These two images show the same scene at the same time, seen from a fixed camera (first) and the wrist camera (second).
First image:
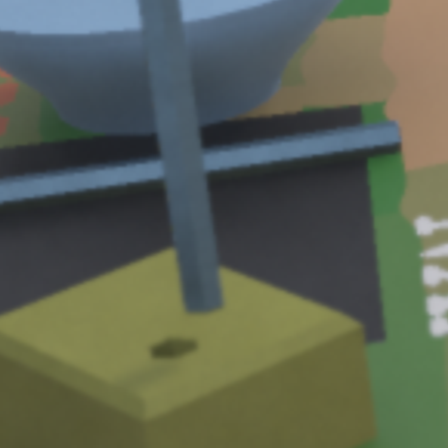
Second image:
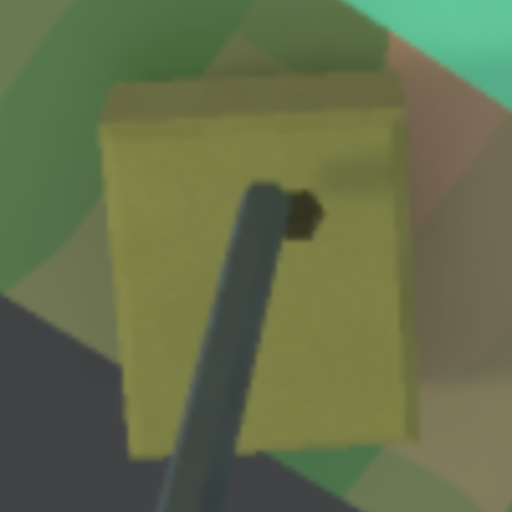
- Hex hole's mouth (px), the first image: (172, 347)
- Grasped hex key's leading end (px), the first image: (204, 308)
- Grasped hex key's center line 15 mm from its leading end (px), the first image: (177, 125)
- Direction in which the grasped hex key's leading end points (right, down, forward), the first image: [0.10, 0.95, 0.30]
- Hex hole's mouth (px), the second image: (297, 215)
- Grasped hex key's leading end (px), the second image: (265, 200)
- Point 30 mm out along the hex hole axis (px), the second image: (287, 379)
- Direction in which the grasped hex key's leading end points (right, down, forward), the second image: [0.02, -0.41, 0.91]
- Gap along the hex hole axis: 3.4 mm
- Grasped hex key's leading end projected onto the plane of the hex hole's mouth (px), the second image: (267, 184)
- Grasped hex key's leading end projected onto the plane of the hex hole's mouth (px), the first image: (210, 346)
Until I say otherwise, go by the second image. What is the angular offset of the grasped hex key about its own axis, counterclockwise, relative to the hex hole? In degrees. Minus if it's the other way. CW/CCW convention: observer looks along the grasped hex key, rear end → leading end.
0
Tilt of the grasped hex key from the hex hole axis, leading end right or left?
Right
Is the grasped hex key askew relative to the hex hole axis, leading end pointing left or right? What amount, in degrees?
3 degrees right
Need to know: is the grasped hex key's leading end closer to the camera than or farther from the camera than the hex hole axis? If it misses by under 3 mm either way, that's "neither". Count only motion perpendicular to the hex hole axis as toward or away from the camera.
neither
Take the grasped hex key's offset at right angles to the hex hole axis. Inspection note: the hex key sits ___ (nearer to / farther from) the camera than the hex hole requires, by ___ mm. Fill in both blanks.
Nearer to, 2.1 mm
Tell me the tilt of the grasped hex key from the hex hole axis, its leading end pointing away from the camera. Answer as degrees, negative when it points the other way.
-6
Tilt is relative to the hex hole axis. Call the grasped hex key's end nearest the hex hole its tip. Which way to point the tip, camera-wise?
Away from the camera.
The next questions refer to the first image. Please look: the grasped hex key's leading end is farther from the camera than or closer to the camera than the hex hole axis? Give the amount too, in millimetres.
1.0 mm closer
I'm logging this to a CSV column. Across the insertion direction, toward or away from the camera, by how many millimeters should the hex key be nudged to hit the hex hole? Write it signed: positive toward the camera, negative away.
-1.0
